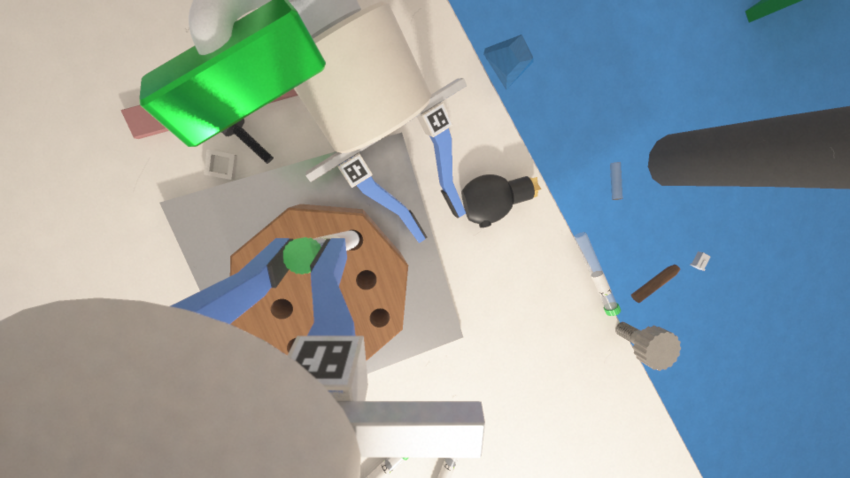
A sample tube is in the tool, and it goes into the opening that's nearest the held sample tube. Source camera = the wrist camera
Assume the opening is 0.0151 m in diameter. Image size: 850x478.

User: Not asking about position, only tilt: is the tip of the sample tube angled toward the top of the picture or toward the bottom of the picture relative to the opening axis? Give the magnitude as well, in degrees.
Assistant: down, 4°
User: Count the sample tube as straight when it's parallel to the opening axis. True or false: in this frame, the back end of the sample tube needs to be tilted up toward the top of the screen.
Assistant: False
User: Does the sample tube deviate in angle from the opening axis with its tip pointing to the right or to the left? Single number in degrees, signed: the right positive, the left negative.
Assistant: 11
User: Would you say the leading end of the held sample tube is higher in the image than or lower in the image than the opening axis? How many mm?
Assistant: higher, 2.6 mm
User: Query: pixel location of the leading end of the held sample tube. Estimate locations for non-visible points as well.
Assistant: (350, 239)
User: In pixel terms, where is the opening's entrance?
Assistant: (352, 240)
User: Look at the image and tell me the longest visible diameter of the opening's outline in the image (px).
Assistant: 22 px
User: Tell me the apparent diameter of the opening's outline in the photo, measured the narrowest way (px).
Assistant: 21 px
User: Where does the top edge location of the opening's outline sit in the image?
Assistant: (352, 229)
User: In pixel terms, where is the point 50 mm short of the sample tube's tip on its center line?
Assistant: (330, 246)
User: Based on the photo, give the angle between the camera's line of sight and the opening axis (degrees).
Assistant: 9°
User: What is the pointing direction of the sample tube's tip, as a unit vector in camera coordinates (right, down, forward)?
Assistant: [0.00, -0.08, 1.00]
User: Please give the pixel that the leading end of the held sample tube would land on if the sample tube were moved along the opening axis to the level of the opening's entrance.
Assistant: (350, 236)
